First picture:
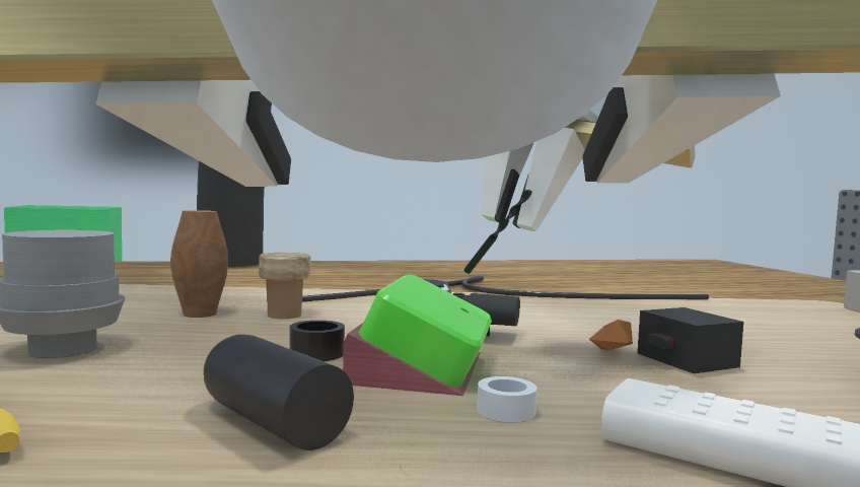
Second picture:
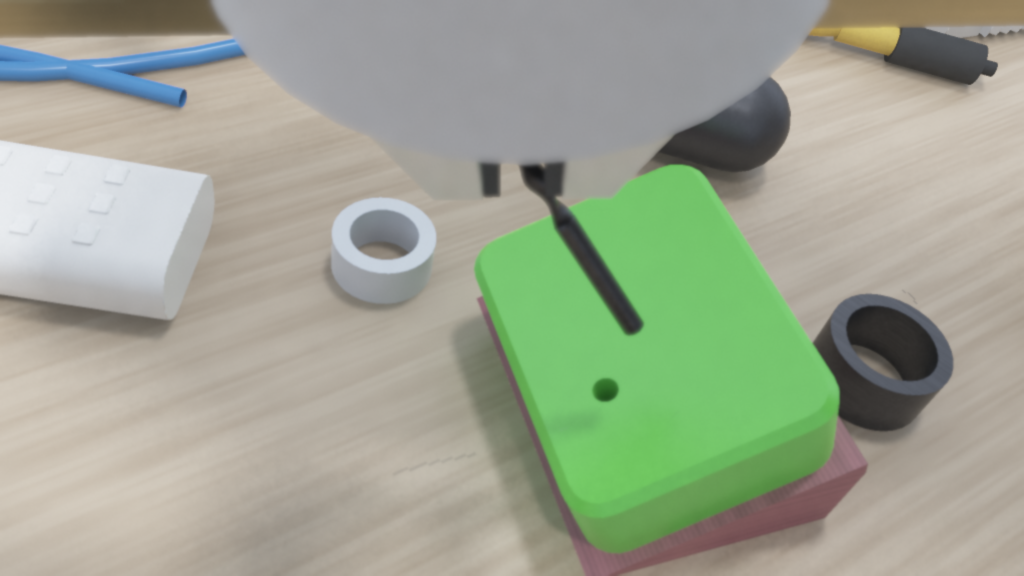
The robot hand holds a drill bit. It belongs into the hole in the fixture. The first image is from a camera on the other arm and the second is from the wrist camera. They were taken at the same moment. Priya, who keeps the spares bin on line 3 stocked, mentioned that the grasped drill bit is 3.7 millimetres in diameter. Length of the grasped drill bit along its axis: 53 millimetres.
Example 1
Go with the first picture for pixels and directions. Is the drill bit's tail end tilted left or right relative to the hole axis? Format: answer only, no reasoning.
Right
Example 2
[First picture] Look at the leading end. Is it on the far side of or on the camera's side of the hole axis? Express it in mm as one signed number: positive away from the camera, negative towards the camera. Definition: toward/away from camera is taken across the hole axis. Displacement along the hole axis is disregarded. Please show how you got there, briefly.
The first picture: leading end at [466, 271], hole at [464, 310]
The second picture: leading end at [634, 328], hole at [605, 389]
Let g be the gap along the axis, d the offset away from the first picture's camera, and s the offset to the right in the first picture
s ≈ -7.6 mm
In the first picture it looks 17.3 mm out along the axis: 0.97 g + 0.23 d = 17.3
In the second picture it looks 7.8 mm out along the axis: 0.46 g - 0.88 d - 0.12 s = 7.8
Solving: g = 17.5 mm, d = 1.3 mm
Answer: 1.3
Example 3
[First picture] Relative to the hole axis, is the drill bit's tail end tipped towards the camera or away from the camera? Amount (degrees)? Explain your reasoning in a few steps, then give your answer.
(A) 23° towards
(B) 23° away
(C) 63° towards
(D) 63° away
If it were straight, the drill bit would be seen about 80° from end-on
It's seen about 57° from end-on
Its tail end leans 80 - 57 = 23° towards the camera, so its leading end points away from the camera
Answer: A
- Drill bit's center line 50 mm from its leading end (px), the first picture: [525, 196]
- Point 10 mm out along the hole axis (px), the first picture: [473, 292]
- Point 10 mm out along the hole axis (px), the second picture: [596, 364]
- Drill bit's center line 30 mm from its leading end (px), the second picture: [543, 190]
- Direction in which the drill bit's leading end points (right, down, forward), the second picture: [0.51, 0.69, 0.51]
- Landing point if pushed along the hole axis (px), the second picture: [646, 377]
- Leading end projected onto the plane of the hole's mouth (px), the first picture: [451, 302]
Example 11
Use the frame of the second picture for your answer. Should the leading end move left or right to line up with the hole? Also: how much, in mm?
Left, 7.7 mm
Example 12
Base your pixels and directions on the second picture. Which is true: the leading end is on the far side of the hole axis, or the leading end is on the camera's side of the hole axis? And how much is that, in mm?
Far side, 0.2 mm
